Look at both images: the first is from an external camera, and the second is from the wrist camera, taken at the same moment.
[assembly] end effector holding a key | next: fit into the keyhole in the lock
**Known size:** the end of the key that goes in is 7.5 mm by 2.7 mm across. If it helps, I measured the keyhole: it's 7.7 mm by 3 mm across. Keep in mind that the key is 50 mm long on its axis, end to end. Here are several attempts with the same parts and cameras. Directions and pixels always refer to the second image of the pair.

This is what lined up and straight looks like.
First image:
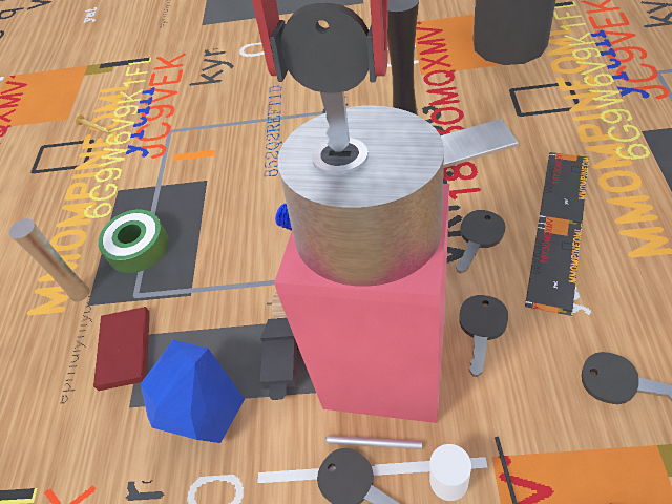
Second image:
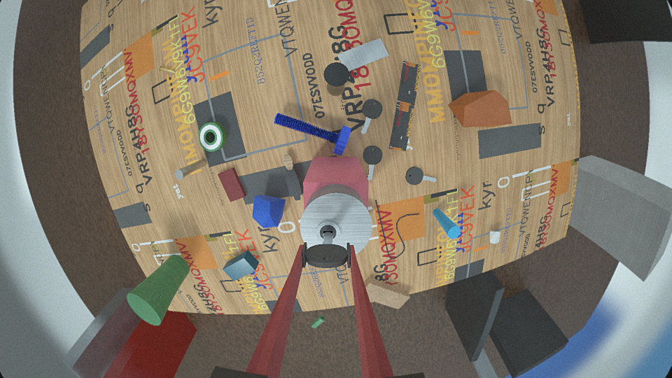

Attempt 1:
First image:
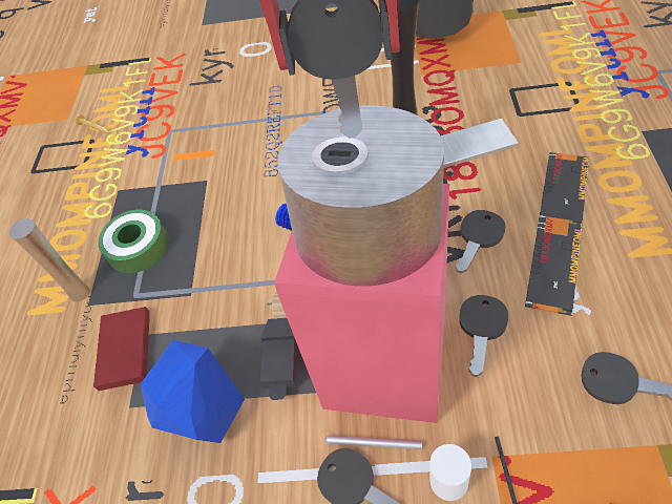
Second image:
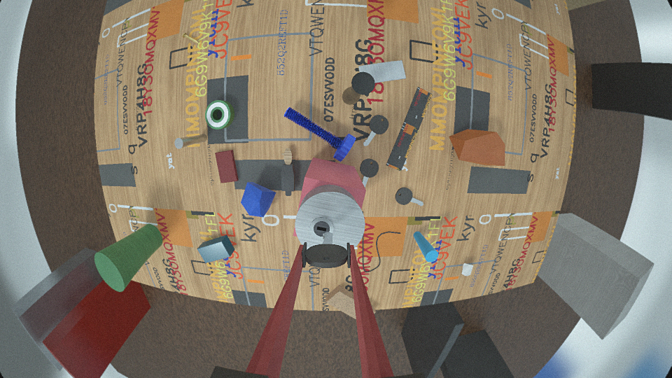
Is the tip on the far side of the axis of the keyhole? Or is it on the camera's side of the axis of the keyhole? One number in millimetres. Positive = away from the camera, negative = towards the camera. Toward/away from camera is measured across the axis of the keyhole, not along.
1.4

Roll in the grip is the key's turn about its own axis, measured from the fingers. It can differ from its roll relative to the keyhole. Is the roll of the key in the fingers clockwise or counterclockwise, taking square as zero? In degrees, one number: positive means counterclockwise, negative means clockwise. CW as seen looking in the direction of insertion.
0.0

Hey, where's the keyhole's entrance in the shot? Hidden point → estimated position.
(321, 228)

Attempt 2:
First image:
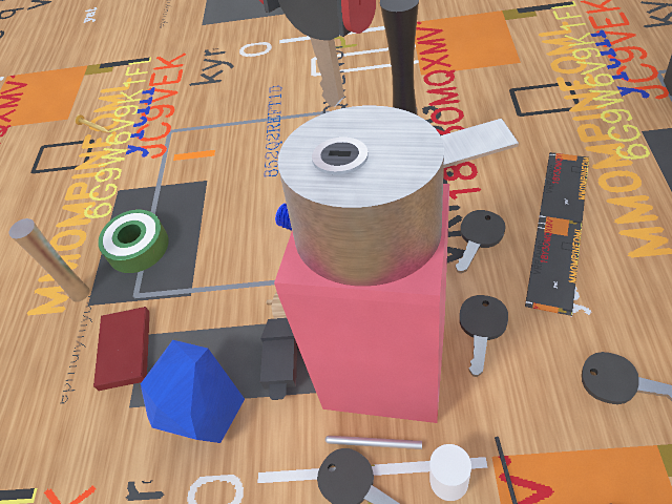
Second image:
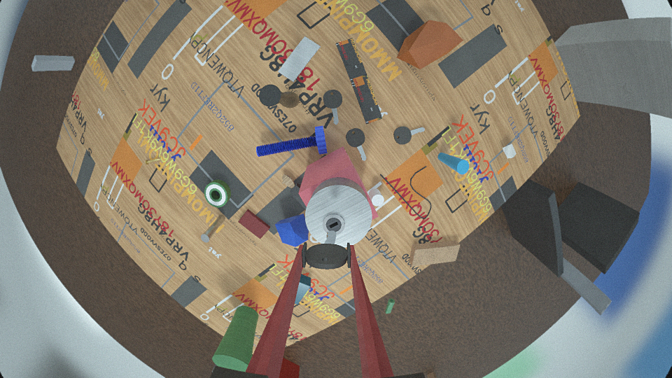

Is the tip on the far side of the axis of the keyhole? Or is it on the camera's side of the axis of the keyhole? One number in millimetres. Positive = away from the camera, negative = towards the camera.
-1.1

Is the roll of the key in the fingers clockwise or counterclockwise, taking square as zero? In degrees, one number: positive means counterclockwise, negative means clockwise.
0.1

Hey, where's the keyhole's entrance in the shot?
(333, 225)

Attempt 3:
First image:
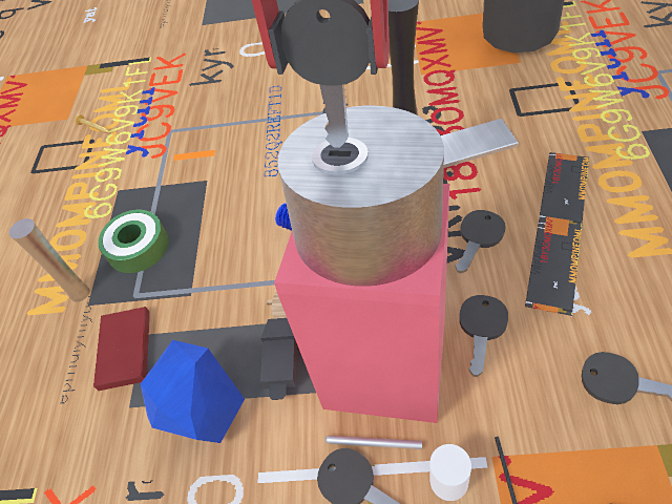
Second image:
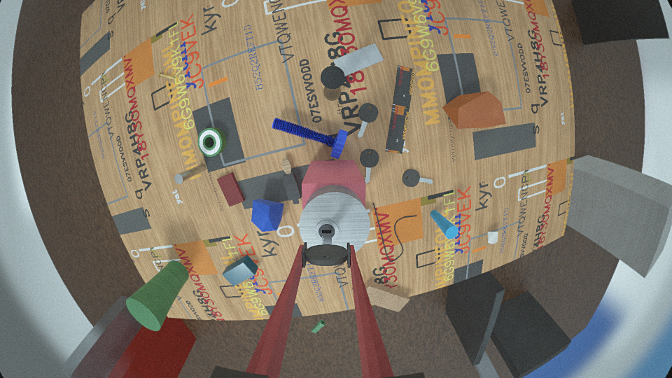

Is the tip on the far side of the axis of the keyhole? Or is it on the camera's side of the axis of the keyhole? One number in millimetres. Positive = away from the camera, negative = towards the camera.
1.9

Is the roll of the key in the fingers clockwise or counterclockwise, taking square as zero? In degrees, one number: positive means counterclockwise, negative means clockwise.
0.0

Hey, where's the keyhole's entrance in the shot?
(326, 231)
